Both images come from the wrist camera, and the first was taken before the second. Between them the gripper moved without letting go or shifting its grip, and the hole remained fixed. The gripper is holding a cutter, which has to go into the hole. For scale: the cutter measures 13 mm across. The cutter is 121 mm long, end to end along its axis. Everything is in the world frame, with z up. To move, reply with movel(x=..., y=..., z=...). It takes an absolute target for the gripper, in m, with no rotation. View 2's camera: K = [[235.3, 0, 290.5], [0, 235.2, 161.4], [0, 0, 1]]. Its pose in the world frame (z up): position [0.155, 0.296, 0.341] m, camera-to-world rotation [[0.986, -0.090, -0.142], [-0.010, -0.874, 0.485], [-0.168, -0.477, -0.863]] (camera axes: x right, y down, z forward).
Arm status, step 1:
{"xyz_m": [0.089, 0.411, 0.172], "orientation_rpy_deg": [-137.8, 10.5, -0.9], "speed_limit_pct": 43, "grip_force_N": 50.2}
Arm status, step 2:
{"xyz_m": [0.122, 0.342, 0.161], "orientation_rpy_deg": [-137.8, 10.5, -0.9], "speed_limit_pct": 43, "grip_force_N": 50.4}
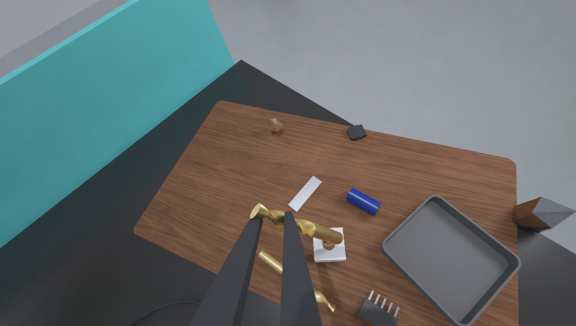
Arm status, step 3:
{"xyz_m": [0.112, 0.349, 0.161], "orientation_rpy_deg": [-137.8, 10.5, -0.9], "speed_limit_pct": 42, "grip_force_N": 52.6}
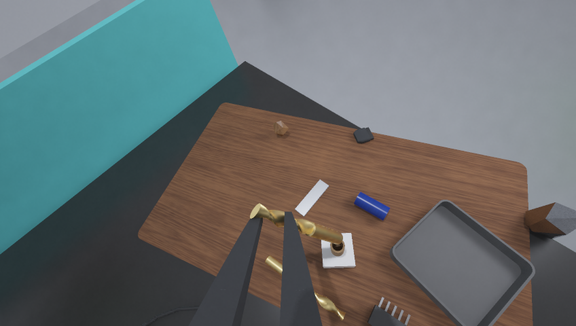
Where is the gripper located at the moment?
[0.112, 0.349, 0.161]
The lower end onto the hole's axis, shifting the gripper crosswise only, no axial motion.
movel(x=0.111, y=0.348, z=0.161)
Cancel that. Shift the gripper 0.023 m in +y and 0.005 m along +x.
movel(x=0.117, y=0.372, z=0.161)
